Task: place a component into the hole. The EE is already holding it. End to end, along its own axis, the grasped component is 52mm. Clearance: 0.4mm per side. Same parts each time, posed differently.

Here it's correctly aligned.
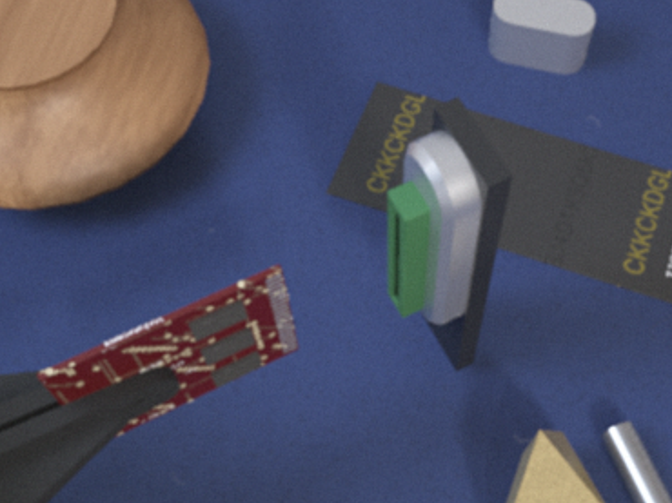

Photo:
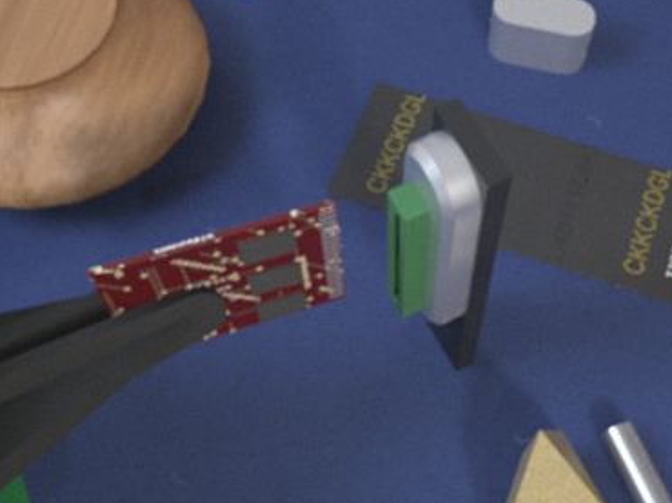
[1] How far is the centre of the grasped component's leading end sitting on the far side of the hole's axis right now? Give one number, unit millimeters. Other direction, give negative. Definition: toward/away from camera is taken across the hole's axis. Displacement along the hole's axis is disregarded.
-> -1.0
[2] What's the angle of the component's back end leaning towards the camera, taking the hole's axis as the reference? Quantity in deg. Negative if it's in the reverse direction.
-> -4.0
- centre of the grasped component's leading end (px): x=340, y=251
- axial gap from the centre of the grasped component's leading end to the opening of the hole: 11.2 mm

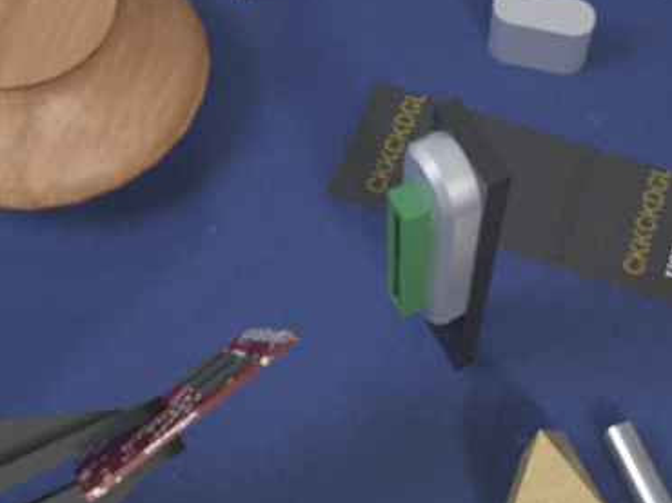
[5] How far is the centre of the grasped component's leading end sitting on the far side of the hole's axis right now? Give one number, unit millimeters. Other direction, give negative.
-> +1.9
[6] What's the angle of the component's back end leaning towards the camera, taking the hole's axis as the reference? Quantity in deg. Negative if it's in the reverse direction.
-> +5.6
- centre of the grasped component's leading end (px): x=273, y=332
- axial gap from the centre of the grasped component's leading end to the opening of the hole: 32.5 mm

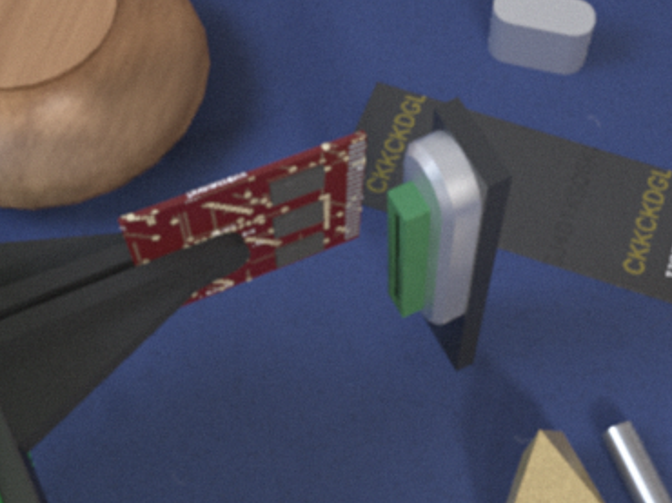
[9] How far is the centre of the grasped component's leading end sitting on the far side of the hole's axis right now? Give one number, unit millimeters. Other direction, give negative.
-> -7.1
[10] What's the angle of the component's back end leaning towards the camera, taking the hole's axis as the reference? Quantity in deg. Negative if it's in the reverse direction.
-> +2.2
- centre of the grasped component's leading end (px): x=361, y=187
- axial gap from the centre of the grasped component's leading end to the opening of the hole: 1.8 mm

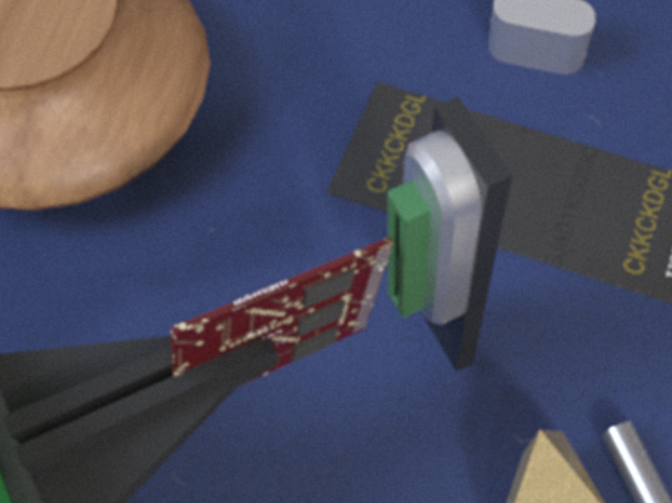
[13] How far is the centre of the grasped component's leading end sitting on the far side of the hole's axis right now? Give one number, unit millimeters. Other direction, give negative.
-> +6.7
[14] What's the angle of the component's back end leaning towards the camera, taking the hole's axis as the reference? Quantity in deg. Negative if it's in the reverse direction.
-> +10.5
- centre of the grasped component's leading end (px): x=377, y=286
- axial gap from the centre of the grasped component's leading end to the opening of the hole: 5.2 mm

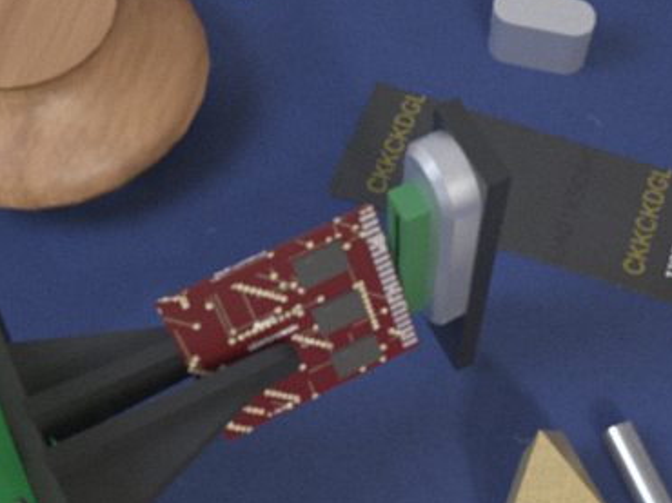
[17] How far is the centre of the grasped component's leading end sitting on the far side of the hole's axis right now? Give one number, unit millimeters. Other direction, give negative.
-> +2.8
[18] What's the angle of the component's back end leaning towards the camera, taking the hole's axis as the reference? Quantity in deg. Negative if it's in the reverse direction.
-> -2.2
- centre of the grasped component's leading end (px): x=396, y=277
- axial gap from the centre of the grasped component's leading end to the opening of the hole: 0.8 mm

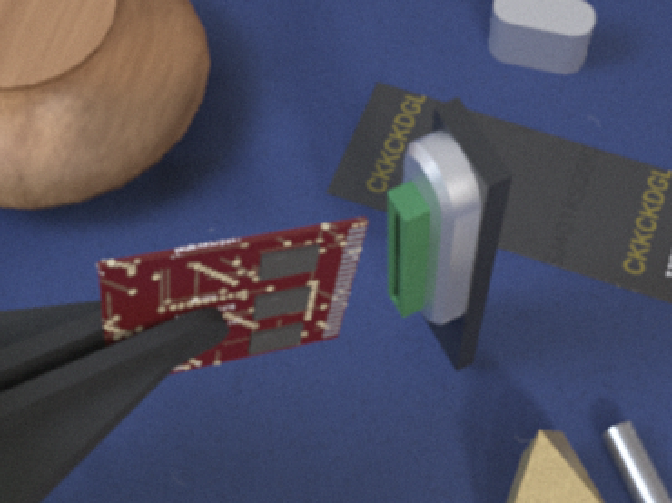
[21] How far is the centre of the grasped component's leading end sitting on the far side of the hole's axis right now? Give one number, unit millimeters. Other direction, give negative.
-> -13.8
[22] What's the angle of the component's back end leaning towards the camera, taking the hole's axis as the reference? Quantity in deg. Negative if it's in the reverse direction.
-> +8.8
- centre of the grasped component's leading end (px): x=351, y=281
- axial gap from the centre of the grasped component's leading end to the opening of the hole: 14.1 mm

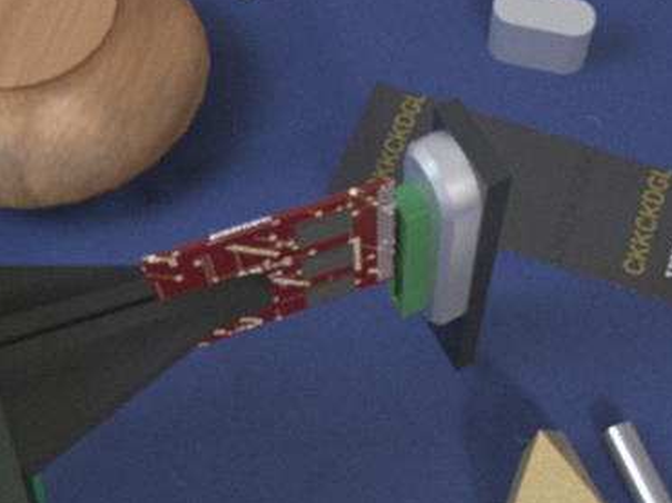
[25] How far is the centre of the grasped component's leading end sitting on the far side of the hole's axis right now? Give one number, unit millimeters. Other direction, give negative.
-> -13.6
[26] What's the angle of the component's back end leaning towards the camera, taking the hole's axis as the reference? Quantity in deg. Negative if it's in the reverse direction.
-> -2.1
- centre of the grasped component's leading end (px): x=393, y=231
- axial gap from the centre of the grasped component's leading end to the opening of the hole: 0.8 mm
